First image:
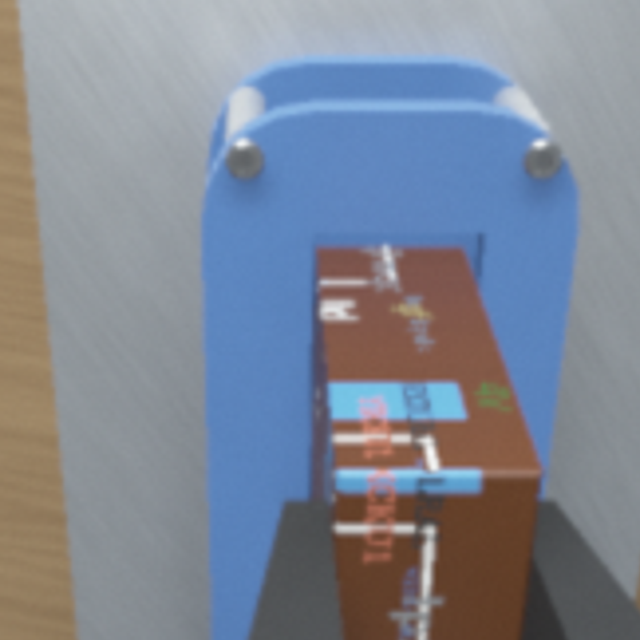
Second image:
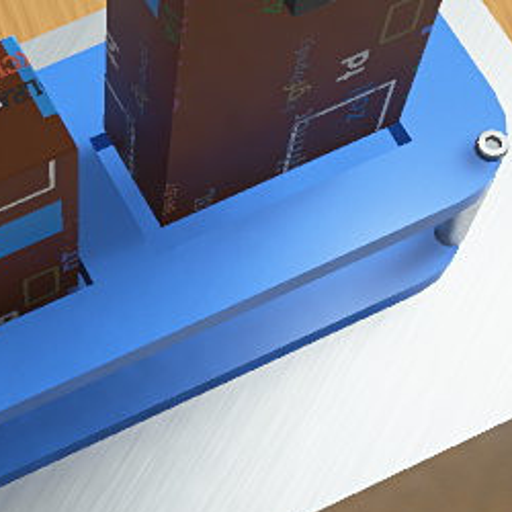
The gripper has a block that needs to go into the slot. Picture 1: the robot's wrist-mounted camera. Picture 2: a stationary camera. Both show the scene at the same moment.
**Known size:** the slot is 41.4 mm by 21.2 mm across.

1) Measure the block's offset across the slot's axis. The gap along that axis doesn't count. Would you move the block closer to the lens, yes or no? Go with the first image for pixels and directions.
No
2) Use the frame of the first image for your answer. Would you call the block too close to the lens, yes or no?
Yes
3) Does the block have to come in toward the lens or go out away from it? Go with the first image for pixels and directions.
out
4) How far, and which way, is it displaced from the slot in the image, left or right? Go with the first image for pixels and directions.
1.1 mm left
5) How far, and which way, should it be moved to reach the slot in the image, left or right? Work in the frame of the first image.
1.1 mm right
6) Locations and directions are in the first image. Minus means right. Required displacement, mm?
-1.1 mm
